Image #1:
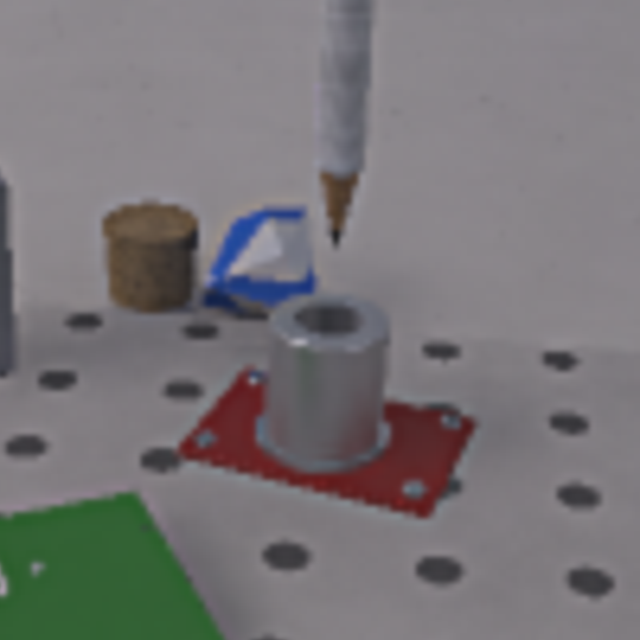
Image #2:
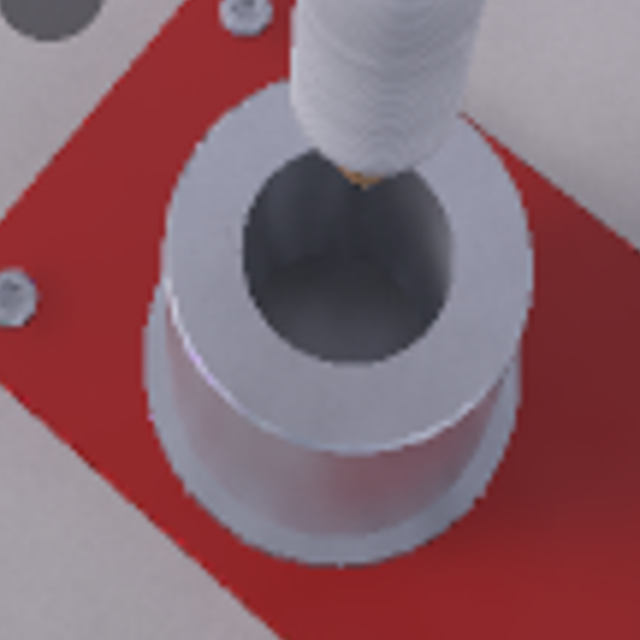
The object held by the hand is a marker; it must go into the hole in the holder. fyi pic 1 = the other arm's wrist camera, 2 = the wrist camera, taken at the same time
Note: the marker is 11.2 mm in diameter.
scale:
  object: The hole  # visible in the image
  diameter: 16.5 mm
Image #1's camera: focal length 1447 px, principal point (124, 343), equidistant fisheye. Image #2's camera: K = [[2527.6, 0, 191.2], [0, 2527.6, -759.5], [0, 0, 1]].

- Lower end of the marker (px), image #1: (335, 245)
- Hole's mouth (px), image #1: (330, 319)
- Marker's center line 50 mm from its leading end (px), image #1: (346, 34)
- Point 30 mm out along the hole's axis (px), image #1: (337, 200)
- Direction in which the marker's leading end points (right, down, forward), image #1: [0.01, 0.88, 0.48]
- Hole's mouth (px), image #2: (348, 251)
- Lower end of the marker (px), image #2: (360, 183)
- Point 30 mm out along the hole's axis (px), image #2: (368, 120)
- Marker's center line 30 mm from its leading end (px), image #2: (384, 28)
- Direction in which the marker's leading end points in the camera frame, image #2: [0.00, 0.61, 0.79]
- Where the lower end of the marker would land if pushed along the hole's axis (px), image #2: (348, 262)
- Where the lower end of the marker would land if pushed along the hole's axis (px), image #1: (331, 320)
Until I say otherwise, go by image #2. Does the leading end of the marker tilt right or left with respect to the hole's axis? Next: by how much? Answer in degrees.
Right, 0.1 degrees
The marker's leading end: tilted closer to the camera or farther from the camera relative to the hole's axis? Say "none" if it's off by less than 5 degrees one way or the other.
none
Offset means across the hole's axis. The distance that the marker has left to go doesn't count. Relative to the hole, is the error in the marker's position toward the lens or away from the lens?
Toward the lens
